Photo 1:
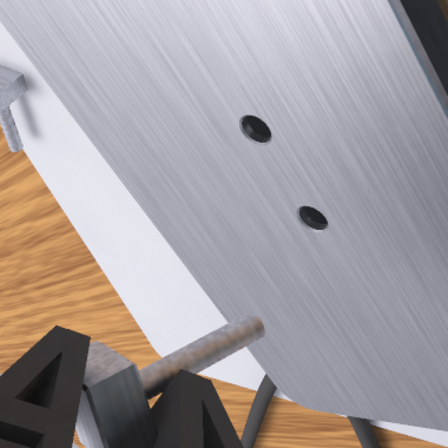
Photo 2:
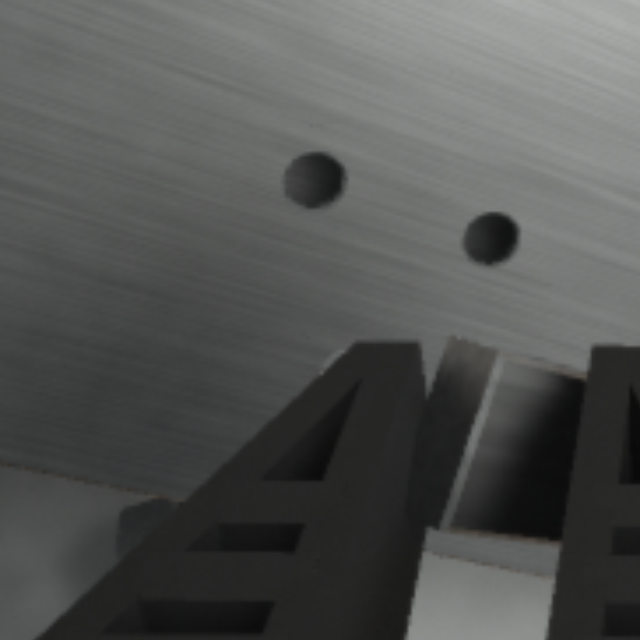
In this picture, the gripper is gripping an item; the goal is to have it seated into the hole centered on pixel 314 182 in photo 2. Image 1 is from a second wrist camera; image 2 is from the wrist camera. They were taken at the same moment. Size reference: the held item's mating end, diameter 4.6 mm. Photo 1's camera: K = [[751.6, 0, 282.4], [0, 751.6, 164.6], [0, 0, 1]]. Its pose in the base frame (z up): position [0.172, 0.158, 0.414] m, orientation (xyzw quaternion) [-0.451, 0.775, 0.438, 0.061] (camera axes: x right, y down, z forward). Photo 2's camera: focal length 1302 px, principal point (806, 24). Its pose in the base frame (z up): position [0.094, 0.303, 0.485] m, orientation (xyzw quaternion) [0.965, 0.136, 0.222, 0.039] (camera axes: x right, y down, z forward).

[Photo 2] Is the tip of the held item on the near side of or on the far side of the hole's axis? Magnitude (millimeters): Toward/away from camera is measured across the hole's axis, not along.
Far side, 10.7 mm
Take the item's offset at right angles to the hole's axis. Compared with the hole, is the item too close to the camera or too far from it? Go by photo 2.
Too far
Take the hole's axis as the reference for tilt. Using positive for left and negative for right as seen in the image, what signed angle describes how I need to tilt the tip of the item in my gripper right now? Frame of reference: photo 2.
-25°
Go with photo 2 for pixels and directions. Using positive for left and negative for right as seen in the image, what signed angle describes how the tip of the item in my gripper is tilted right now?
25°
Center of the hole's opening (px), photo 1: (312, 219)
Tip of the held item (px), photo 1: (256, 324)
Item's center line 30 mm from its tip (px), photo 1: (86, 416)
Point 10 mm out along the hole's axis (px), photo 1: (288, 254)
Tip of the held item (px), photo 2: (341, 373)
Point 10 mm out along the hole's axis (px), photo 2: (321, 204)
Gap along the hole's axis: 31.3 mm
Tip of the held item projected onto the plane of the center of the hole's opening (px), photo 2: (315, 273)
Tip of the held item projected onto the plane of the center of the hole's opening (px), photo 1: (341, 199)
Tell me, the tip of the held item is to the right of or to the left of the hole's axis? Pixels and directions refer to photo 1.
Right
